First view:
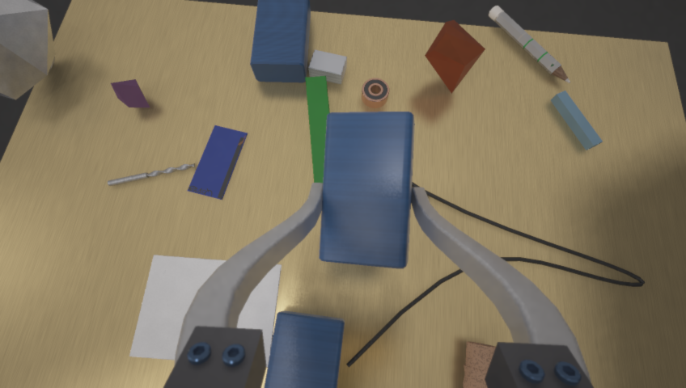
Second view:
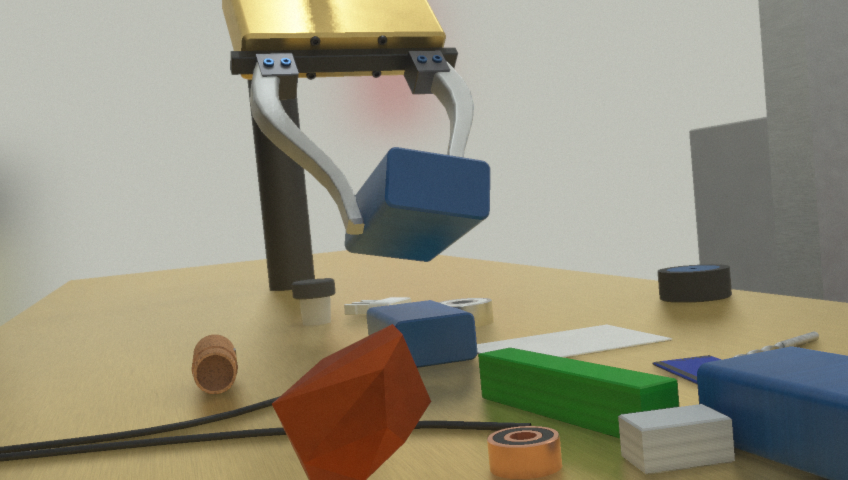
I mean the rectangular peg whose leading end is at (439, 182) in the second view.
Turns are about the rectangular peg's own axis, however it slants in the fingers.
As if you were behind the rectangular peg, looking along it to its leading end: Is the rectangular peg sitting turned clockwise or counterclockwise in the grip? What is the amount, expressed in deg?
counterclockwise, 12.7 deg
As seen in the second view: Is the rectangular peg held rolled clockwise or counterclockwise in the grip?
clockwise
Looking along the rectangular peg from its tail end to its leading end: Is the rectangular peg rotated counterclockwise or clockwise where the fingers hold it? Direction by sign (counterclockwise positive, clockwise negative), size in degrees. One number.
12.7
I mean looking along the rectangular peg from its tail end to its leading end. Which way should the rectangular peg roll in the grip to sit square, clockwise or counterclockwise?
clockwise
